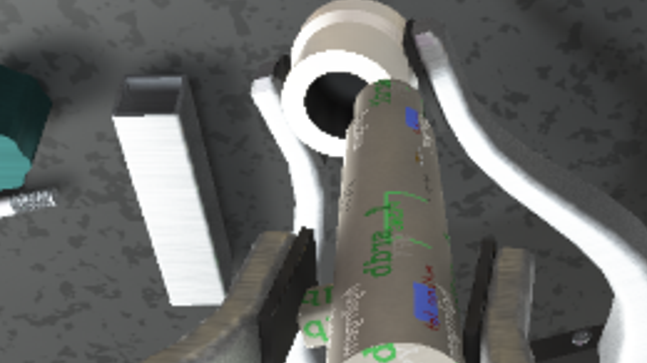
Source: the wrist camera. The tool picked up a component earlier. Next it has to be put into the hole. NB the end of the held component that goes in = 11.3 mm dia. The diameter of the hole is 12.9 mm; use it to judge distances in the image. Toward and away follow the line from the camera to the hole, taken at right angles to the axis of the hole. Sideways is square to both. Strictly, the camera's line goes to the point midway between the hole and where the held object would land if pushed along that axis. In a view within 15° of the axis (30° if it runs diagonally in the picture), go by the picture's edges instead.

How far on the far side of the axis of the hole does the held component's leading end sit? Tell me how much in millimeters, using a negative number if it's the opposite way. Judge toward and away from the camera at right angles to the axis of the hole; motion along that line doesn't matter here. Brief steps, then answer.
Tip at [389, 108], hole at [342, 105]
Gap along the axis ≈ 7.2 mm
Pushed straight in, it lands at [394, 90]
Its miss has a component of 30.7 px towards the camera
Scale that way ≈ 5.24 px/mm
Offset = 30.7 / 5.24 = 5.9 mm
Final answer: -5.9
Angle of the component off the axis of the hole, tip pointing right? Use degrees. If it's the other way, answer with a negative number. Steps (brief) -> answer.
Tip at [389, 108]
50 mm back along its center line: [394, 274]
If it were straight, that would be at [343, 272]
The difference has a component of 48.7 px right
At about 7.93 px/mm, that's 48.7 / 7.93 = 6.1 mm
Its rear end leans asin(6.1 / 50) = 7° that way, so its tip points left
Final answer: -7
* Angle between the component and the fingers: 11°
